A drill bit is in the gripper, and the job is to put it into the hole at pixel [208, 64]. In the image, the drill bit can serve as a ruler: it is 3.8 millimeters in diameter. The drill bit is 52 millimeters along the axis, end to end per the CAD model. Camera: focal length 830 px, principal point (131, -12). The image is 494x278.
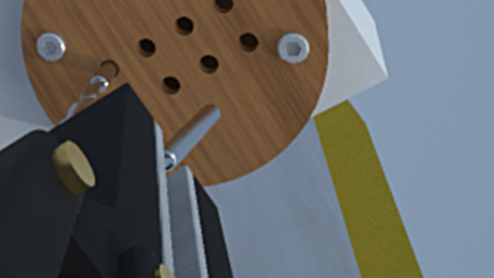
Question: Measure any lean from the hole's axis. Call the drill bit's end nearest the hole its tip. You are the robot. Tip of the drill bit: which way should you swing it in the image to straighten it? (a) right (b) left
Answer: b
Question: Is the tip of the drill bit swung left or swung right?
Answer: It's swung right.
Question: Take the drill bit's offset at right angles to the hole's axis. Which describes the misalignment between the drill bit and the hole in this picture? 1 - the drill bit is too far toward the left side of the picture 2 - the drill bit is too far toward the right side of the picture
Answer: 2
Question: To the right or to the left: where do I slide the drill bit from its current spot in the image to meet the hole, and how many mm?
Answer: To the left, 3.7 mm
